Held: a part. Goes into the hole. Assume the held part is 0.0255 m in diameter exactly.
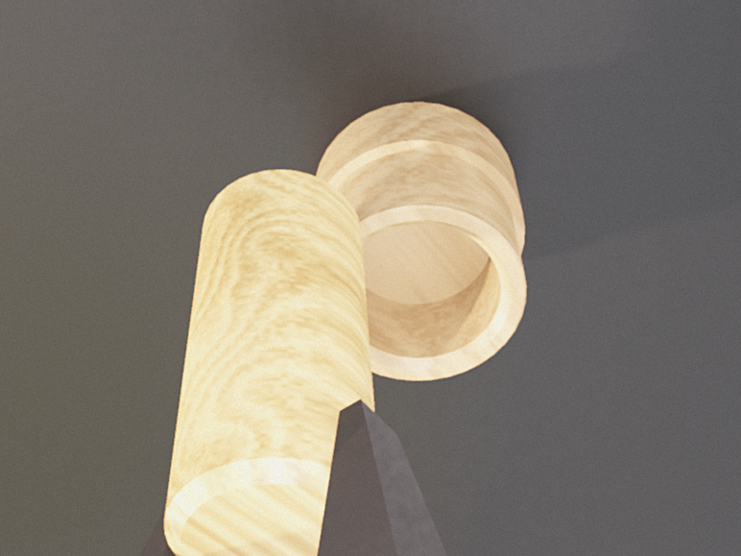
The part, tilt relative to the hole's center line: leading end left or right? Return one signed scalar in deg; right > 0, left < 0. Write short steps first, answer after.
Leading end at [283, 231]
50 mm back along its center line: [276, 461]
If it were straight, that would be at [250, 441]
The difference has a component of 25.5 px right
At about 8.07 px/mm, that's 25.5 / 8.07 = 3.2 mm
Its tail end leans asin(3.2 / 50) = 4° that way, so its leading end points left
So: -4
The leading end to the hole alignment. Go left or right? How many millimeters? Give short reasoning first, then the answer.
Leading end at [283, 231], hole at [420, 299]
Gap along the axis ≈ 6.2 mm
Pushed straight in, it lands at [286, 212]
Its miss has a component of 137.4 px left
Scale that way ≈ 5.75 px/mm
Offset = 137.4 / 5.75 = 23.9 mm
So: Right, 23.9 mm
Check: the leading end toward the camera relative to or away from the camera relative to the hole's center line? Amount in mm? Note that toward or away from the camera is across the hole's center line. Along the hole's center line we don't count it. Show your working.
Leading end at [283, 231], hole at [420, 299]
Gap along the axis ≈ 6.2 mm
Pushed straight in, it lands at [286, 212]
Its miss has a component of 81.7 px toward the camera
Scale that way ≈ 4.88 px/mm
Offset = 81.7 / 4.88 = 16.7 mm
So: Toward, 16.7 mm
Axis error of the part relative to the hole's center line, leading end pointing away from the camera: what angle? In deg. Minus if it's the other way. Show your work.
If it were straight, the part would be seen about 31° from end-on
It's seen about 35° from end-on
Its tail end leans 35 - 31 = 4° away from the camera, so its leading end points toward the camera
So: -4
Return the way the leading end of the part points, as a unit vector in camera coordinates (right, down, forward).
[-0.06, -0.68, 0.73]
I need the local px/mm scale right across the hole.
5.5
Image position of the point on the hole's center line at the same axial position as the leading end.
[421, 320]
